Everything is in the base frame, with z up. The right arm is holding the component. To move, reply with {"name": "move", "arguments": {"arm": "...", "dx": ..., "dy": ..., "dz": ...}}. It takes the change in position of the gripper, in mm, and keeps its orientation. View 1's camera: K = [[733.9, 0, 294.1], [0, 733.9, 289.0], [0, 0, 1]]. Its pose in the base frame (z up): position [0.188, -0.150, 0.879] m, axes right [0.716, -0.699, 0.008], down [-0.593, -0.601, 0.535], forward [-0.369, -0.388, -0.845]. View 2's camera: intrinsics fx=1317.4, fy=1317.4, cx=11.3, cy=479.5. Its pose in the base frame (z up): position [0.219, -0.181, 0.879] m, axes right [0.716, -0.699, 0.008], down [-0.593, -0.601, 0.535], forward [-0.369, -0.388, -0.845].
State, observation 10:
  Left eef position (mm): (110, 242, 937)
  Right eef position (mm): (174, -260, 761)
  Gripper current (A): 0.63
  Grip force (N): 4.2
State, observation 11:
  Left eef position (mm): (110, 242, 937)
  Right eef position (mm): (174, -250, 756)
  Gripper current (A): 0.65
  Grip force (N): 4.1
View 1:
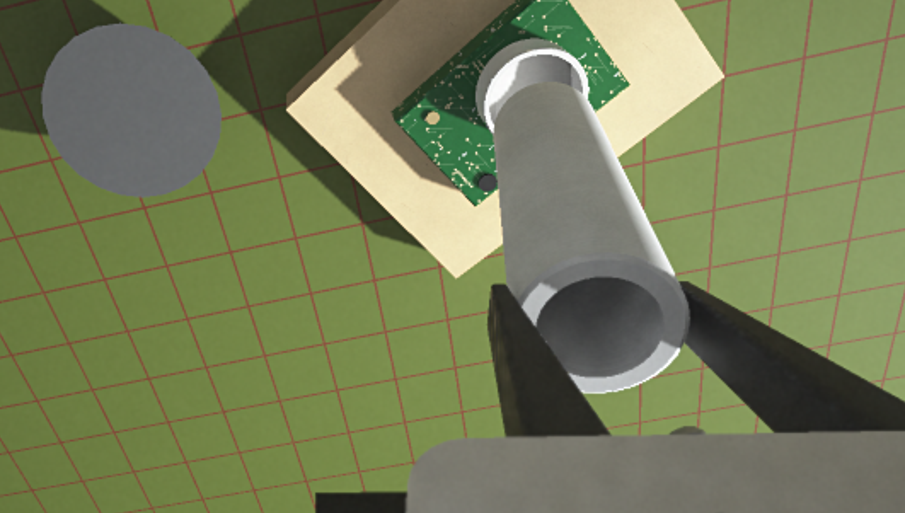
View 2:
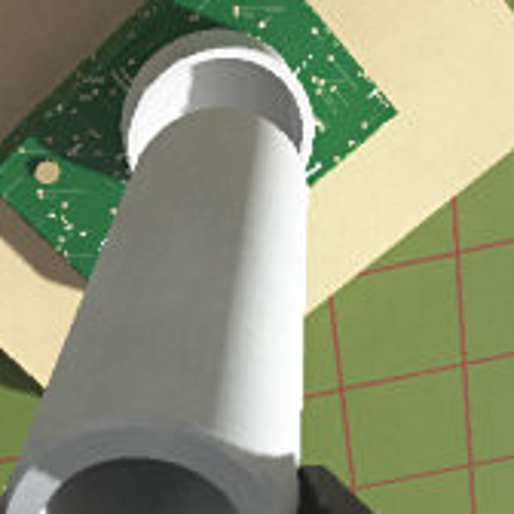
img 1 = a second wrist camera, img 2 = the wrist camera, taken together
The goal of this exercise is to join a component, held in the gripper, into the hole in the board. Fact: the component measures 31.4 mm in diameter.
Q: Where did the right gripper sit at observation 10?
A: (174, -260, 761)

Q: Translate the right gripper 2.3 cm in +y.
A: {"name": "move", "arguments": {"arm": "right", "dx": 0, "dy": 23, "dz": 0}}

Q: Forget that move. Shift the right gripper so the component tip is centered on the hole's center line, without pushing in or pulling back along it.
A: {"name": "move", "arguments": {"arm": "right", "dx": 4, "dy": 0, "dz": 0}}
